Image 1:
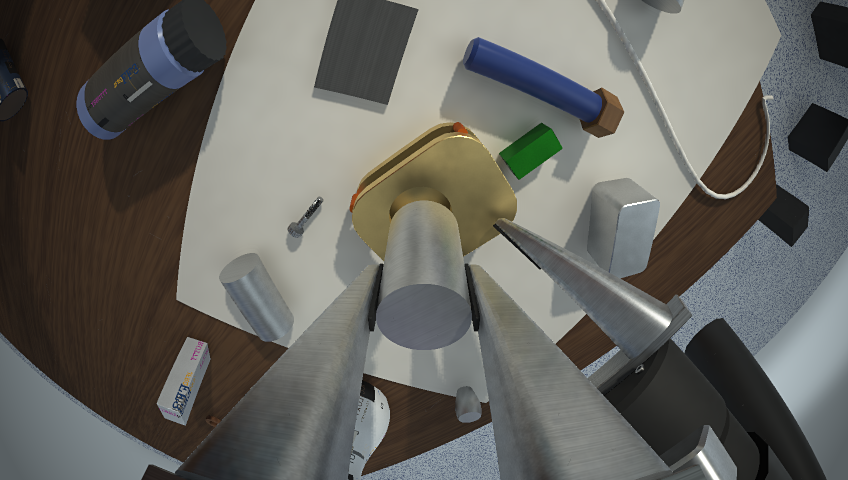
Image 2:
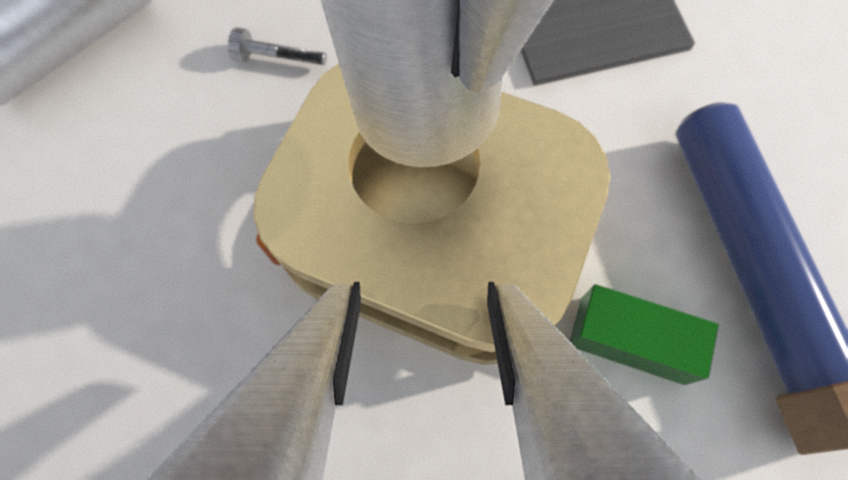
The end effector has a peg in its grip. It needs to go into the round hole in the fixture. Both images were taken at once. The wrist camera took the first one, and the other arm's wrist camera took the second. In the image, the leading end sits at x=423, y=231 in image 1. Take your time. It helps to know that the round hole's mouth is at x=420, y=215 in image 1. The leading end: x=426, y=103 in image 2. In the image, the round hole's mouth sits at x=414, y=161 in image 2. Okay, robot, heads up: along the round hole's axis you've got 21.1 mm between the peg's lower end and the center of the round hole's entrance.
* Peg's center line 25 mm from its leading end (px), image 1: x=423, y=266
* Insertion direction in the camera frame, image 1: [-0.08, -0.53, 0.84]
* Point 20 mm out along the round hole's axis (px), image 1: x=424, y=237
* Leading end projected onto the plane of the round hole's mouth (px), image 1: x=420, y=209

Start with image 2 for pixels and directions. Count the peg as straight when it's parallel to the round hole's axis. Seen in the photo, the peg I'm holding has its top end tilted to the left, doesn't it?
Yes
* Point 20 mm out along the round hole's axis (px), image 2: x=411, y=116
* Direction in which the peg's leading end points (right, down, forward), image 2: [0.06, 0.40, 0.91]

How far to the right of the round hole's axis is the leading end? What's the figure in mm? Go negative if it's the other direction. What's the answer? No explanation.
3.2

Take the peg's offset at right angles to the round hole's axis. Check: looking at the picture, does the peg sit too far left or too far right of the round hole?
Too far right
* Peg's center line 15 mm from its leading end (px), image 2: x=421, y=53
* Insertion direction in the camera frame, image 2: [0.01, 0.34, 0.94]
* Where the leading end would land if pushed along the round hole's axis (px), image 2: x=427, y=153
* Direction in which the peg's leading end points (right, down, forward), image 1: [0.00, -0.54, 0.84]

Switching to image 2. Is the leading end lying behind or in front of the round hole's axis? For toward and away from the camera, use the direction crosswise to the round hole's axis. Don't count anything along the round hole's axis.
Behind

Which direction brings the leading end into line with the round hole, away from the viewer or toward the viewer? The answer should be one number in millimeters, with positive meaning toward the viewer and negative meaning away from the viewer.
2.1

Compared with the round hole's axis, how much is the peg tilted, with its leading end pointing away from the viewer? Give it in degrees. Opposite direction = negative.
-4

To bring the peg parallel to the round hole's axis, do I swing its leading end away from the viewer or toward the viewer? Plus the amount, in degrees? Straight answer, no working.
4° away
